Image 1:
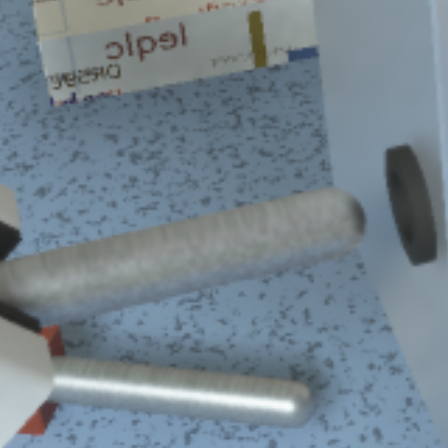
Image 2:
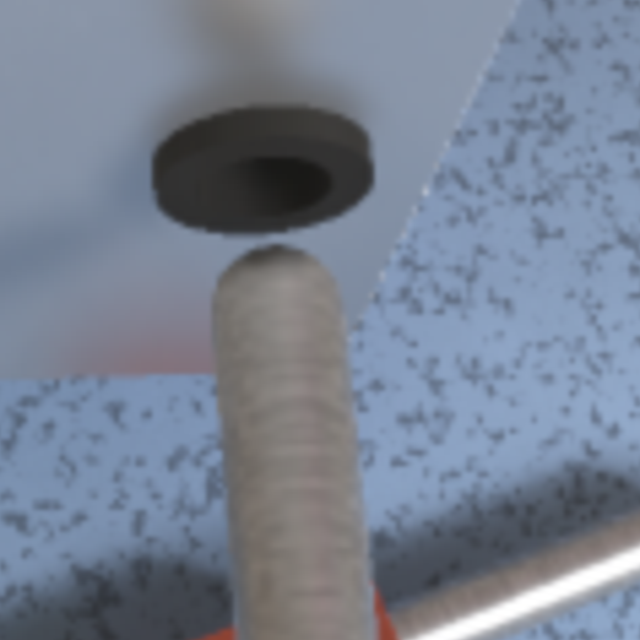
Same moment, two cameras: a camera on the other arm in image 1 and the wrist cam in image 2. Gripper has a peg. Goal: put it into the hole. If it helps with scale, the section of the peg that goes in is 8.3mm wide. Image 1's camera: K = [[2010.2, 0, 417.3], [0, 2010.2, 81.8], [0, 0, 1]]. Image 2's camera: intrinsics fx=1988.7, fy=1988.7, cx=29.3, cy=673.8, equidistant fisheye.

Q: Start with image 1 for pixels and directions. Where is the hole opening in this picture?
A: x=401, y=207
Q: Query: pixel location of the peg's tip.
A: x=364, y=215
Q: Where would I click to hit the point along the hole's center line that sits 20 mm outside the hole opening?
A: x=234, y=246
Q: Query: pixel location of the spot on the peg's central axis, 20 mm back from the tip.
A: x=195, y=254
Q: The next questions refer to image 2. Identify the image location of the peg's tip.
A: x=271, y=252
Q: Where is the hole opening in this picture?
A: x=264, y=188
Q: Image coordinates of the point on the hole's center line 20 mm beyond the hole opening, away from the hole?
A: x=295, y=488
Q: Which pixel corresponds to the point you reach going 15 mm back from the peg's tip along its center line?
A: x=293, y=479
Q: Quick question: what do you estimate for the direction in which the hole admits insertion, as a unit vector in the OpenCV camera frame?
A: [-0.05, -0.97, 0.22]
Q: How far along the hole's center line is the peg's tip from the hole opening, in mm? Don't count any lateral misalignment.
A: 4.5 mm
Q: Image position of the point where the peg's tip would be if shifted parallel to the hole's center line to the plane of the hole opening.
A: x=264, y=187
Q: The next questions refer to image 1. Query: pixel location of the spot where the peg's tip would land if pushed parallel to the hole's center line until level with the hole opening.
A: x=401, y=206
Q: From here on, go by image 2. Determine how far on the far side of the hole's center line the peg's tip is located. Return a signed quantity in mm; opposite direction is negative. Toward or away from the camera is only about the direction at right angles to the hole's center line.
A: -0.1
